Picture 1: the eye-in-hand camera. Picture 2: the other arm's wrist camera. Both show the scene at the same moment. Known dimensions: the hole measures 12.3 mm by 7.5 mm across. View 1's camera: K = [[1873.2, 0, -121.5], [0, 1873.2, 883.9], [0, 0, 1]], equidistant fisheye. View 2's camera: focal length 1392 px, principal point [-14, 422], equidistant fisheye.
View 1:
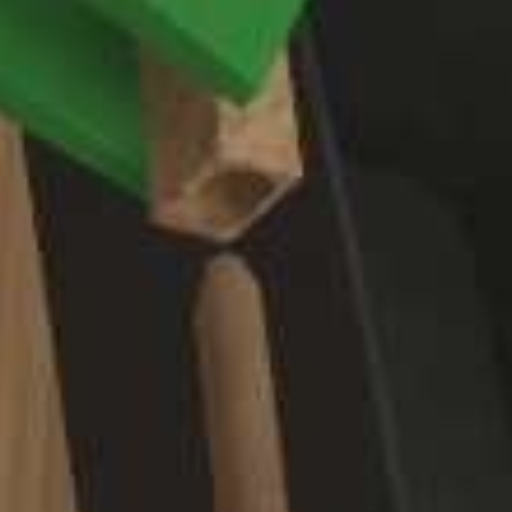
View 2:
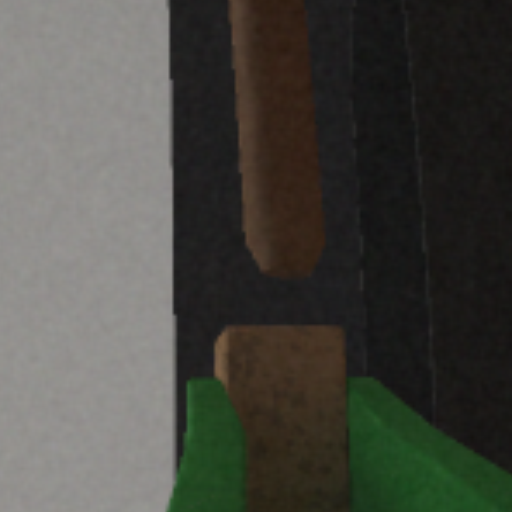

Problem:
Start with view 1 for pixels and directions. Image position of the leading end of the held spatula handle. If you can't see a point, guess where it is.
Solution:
[222, 270]

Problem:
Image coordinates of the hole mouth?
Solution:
[226, 200]

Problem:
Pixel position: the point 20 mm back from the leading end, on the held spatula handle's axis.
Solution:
[244, 446]

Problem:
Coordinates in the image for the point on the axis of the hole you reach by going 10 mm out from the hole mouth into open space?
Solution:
[234, 282]

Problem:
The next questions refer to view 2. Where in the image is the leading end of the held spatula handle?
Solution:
[287, 273]

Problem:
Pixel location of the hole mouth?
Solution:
[277, 334]

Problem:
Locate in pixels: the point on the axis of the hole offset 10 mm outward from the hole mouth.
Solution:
[273, 256]

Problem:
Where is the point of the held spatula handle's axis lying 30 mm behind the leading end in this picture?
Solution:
[271, 54]

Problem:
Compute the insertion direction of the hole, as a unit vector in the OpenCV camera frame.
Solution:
[0.01, 0.99, -0.15]

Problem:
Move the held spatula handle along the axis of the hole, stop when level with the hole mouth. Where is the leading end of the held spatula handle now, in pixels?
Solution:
[290, 334]

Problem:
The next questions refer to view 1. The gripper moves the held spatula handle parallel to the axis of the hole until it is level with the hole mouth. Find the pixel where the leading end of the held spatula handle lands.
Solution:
[216, 207]

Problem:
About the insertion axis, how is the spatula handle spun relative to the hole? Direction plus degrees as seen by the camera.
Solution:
CCW 26°

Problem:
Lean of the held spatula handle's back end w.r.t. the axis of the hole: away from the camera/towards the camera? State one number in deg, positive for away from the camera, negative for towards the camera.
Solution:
+1

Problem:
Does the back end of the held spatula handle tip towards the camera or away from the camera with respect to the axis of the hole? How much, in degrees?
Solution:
away, 1°

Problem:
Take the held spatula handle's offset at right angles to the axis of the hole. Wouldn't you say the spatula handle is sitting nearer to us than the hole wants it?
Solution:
No

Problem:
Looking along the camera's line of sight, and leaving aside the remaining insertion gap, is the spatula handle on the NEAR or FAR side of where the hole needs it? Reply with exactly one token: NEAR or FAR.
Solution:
FAR

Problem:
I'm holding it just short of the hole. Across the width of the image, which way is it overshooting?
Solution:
To the left.

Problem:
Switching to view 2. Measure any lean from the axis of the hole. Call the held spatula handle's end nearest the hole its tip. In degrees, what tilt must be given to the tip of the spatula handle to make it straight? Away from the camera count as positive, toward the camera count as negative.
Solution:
+2°
